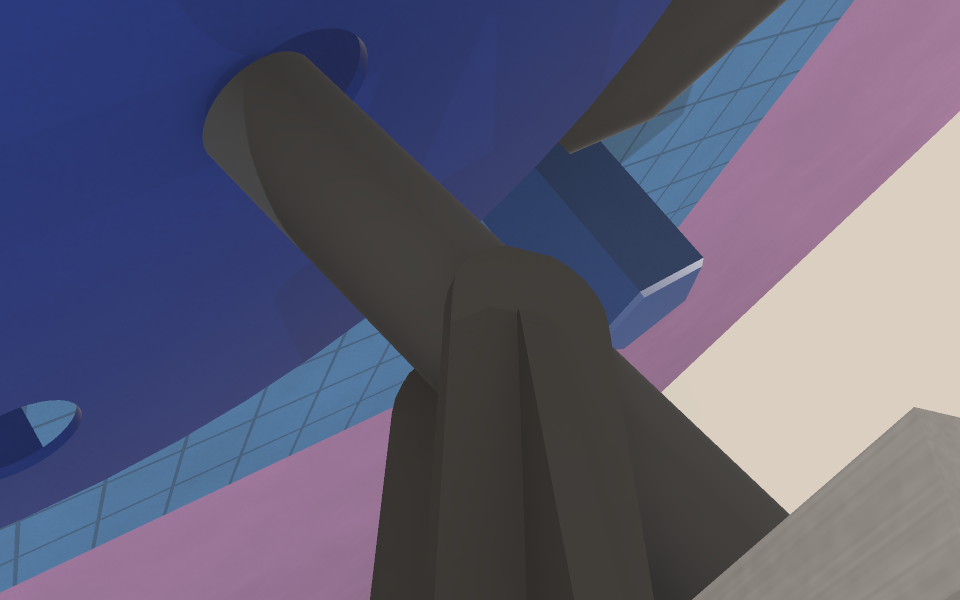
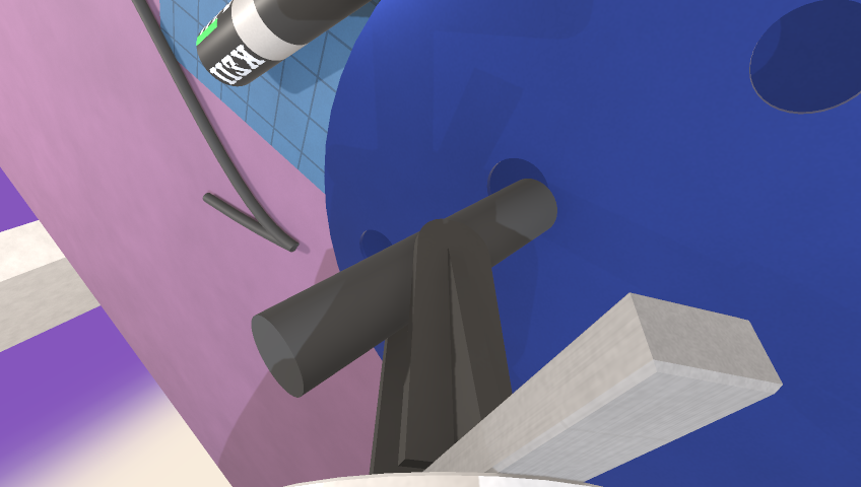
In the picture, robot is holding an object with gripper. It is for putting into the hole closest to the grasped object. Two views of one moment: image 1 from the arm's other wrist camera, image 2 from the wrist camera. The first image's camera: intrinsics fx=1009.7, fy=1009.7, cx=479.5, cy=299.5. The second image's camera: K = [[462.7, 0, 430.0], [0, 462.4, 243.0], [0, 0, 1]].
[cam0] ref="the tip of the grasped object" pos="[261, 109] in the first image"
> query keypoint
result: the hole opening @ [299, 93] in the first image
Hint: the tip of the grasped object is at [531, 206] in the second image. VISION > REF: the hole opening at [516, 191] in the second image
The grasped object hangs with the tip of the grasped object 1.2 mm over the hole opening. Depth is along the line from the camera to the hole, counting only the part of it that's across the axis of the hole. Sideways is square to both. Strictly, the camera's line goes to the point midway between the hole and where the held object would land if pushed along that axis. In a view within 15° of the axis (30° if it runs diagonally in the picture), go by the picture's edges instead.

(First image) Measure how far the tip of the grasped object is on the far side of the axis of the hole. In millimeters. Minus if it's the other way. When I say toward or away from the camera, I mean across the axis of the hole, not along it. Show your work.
The first image: tip at [261, 109], hole at [299, 93]
The second image: tip at [531, 206], hole at [516, 191]
Let g be the gap along the axis, d the offset away from the first image's camera, and s the offset to the right in the first image
s ≈ -4.5 mm
In the first image it looks -1.1 mm out along the axis: 0.83 g + 0.56 d + 0.01 s = -1.1
In the second image it looks -0.8 mm out along the axis: 0.54 g - 0.48 d + 0.69 s = -0.8
Solving: g = 1.1 mm, d = -3.5 mm
So: -3.5

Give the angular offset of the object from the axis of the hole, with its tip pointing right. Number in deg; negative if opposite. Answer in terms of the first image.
-8

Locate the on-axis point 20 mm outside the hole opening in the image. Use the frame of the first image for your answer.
[397, 220]

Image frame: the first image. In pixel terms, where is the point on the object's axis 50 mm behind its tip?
[587, 432]

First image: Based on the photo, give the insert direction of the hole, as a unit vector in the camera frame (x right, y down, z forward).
[-0.58, -0.75, 0.32]

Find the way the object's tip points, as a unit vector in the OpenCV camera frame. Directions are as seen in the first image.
[-0.68, -0.67, 0.30]

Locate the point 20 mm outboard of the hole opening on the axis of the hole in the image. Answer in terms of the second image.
[479, 218]

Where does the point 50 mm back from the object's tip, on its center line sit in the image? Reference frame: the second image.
[393, 287]

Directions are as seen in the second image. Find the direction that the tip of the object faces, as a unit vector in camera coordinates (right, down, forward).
[0.68, -0.37, 0.63]

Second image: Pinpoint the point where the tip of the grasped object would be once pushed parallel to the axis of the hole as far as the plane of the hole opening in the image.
[533, 204]

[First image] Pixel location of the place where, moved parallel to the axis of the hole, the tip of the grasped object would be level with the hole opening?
[255, 102]
